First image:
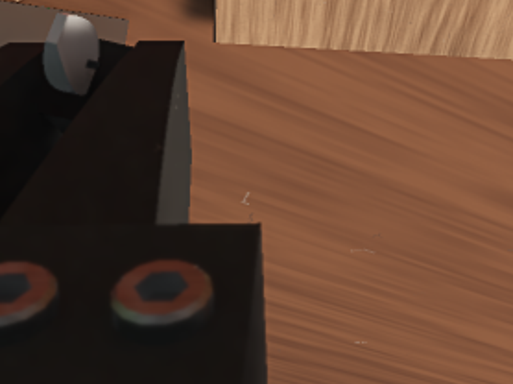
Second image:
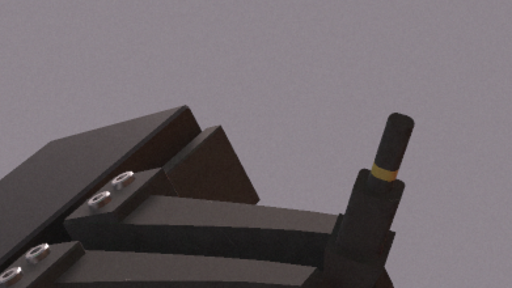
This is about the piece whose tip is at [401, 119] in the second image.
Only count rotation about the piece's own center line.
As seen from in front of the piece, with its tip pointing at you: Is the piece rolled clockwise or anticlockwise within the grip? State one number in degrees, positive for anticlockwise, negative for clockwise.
+14.6
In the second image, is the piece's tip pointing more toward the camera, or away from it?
toward
